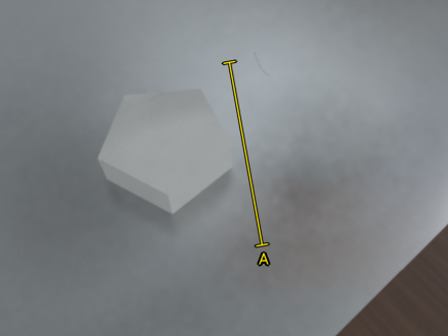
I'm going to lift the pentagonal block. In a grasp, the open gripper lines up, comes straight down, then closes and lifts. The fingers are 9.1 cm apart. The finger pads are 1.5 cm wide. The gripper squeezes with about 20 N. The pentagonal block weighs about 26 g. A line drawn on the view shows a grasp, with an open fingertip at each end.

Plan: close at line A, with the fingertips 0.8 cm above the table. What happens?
A finger catches its edge, and pushes it aside.
